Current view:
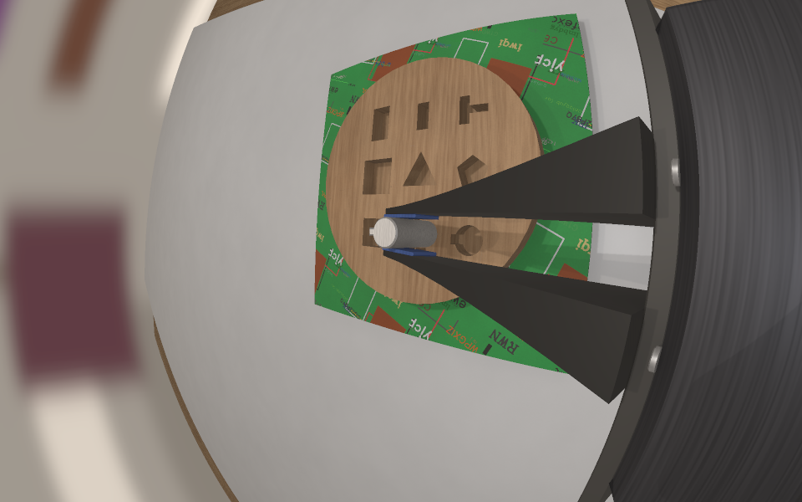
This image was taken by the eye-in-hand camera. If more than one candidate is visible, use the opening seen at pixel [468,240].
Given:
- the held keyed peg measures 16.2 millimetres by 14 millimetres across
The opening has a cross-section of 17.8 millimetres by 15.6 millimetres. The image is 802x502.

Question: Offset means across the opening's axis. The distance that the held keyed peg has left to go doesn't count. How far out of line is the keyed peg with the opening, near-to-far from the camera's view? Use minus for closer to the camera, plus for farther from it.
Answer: +23 mm

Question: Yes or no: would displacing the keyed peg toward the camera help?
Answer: Yes

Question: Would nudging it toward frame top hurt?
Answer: Yes
